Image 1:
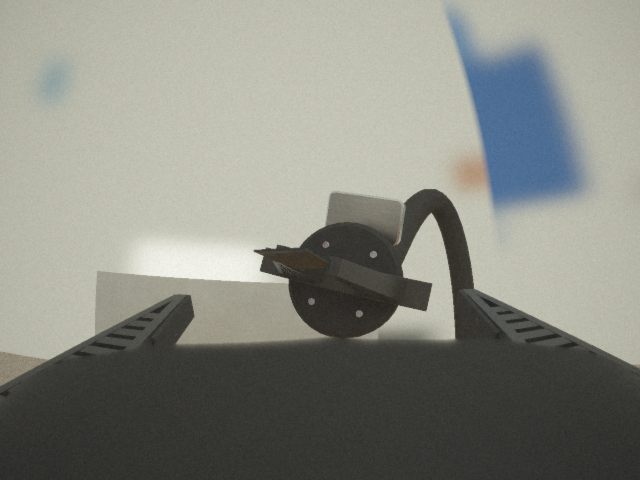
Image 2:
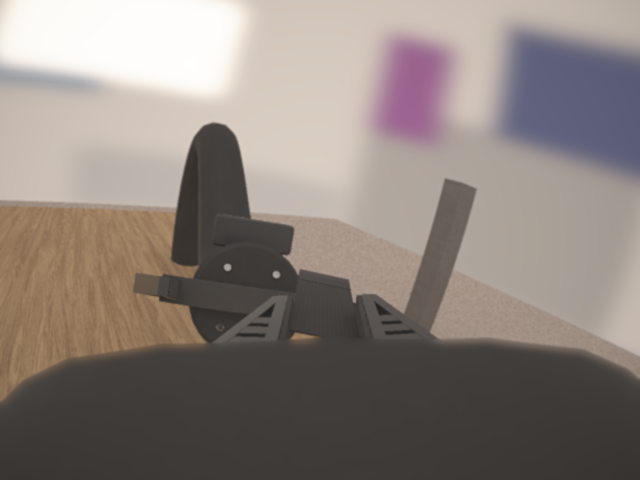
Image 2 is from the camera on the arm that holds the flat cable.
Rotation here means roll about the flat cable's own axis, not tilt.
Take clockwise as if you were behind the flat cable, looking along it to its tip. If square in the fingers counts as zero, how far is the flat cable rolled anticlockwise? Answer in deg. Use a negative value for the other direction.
-14.2

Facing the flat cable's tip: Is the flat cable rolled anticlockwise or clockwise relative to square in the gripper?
Anticlockwise

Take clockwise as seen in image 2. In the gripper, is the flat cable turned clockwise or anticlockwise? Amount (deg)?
14.2° clockwise

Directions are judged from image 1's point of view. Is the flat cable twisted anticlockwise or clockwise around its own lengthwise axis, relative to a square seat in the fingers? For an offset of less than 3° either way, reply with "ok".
Anticlockwise
